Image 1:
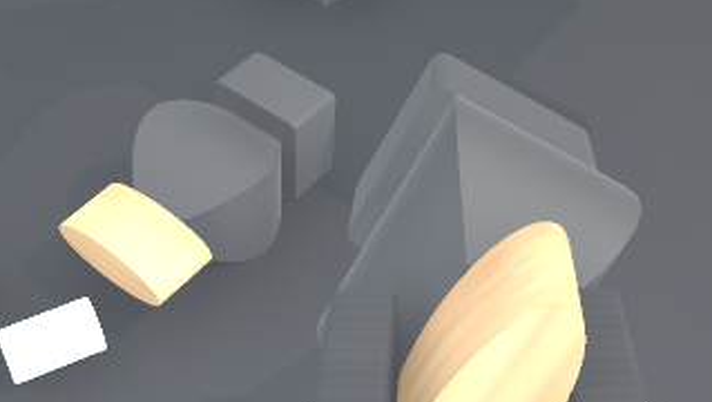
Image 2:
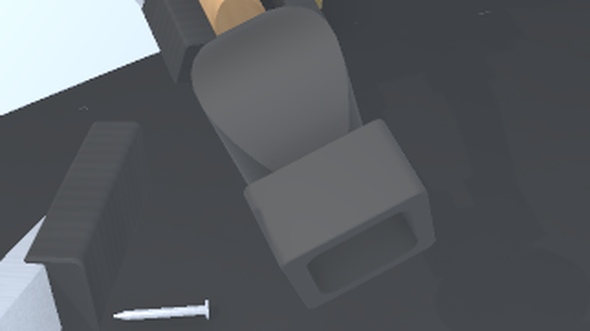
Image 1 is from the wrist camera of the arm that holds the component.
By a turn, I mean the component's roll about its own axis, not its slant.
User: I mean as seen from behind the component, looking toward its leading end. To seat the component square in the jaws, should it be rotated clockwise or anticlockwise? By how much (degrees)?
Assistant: Anticlockwise, 30 degrees
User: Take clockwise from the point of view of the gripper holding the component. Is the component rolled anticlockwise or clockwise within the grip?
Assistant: Clockwise
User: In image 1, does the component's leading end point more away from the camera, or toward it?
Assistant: Away
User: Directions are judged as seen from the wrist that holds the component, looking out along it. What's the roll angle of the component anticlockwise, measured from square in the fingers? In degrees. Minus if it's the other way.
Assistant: -30
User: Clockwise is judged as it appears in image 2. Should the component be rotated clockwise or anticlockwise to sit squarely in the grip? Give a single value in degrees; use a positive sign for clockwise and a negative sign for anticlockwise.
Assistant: 30
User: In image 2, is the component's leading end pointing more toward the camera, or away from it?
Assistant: Toward
